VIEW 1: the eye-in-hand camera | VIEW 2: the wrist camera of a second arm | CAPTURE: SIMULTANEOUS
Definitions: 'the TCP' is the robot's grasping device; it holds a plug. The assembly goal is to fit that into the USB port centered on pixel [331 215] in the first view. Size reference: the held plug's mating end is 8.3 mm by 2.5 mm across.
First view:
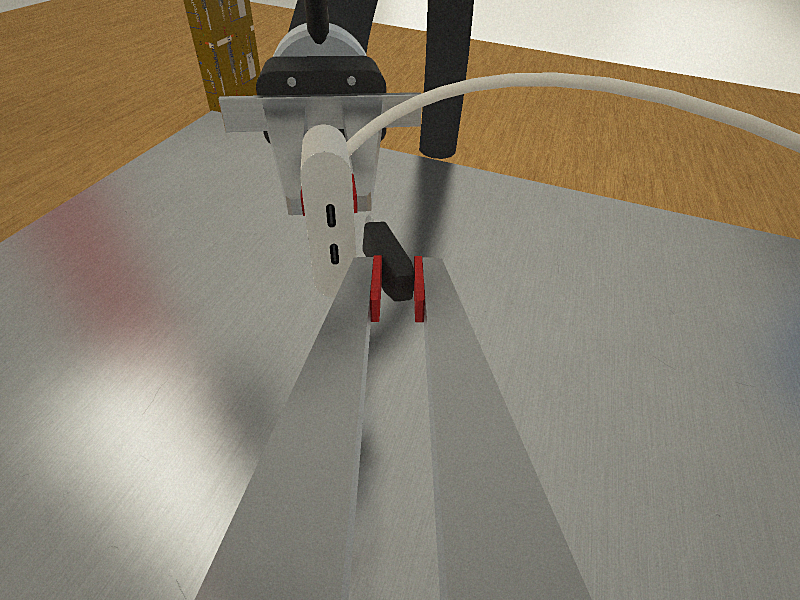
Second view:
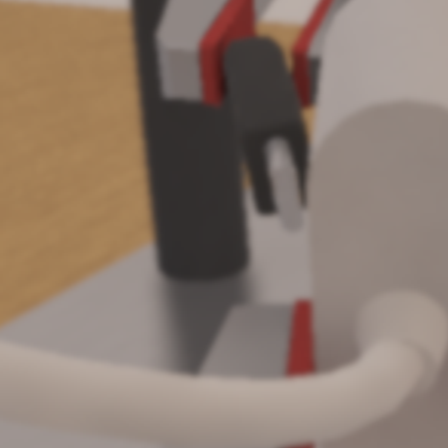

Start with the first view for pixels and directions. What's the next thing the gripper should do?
Tilt the plug's tail end 10° to the left, pivoting on its tip. Roll it 7° anticlockwise, as seen from its tail end. Shift the plug 12 mm to the left and 4 mm nearer to the camera. Then guide it straight in.
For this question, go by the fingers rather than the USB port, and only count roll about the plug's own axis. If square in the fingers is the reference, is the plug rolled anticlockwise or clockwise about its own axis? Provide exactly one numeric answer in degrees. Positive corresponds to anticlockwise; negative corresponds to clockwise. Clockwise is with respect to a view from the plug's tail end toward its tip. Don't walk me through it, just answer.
-7
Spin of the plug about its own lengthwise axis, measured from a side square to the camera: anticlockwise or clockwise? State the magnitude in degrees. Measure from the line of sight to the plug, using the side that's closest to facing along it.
clockwise, 32°
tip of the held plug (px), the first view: (368, 226)
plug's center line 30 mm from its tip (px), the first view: (396, 274)
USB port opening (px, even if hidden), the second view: (402, 184)
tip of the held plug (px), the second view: (288, 200)
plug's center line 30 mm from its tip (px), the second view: (260, 90)
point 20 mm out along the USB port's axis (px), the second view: (402, 105)
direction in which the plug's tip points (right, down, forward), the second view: [0.19, 0.56, -0.80]
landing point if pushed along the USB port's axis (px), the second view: (286, 212)
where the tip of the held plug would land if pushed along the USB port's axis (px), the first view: (367, 222)
